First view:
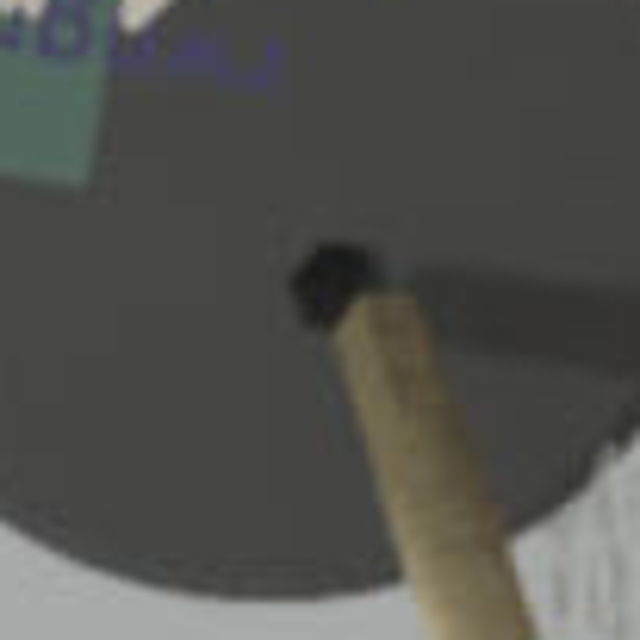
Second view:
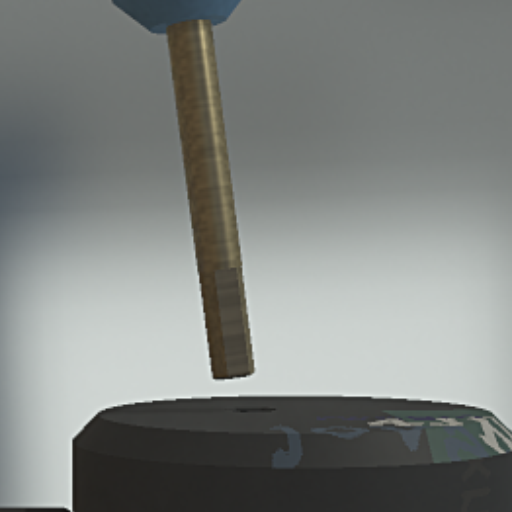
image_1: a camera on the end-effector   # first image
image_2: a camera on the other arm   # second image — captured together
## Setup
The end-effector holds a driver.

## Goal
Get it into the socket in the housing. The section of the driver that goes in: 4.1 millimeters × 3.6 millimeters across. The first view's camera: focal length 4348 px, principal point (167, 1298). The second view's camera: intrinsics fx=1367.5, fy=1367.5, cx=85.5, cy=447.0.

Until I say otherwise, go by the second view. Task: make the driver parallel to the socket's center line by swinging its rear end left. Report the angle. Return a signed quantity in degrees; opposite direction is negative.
-7
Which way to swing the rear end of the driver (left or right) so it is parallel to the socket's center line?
Right
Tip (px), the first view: (382, 330)
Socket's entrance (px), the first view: (342, 289)
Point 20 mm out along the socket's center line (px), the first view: (357, 522)
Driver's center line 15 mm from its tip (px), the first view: (442, 514)
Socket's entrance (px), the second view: (251, 409)
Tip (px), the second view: (234, 377)
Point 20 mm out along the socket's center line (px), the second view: (252, 191)
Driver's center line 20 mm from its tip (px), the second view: (205, 160)
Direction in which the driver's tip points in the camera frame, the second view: [0.14, 0.98, 0.11]
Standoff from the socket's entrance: 3 mm
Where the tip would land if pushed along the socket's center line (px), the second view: (234, 409)
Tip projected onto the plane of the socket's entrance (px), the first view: (379, 297)
